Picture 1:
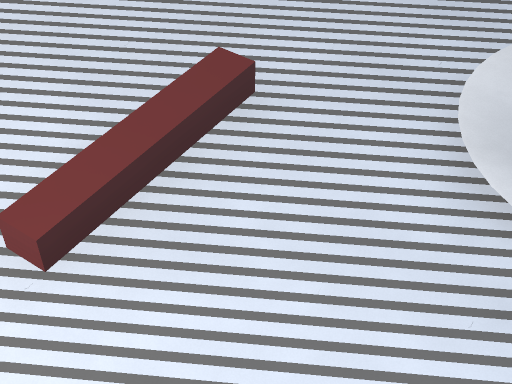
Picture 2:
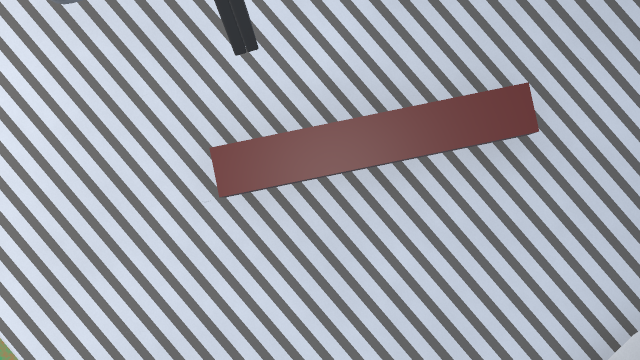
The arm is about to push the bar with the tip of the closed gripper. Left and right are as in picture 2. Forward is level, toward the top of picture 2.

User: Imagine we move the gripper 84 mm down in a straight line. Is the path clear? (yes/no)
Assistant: yes
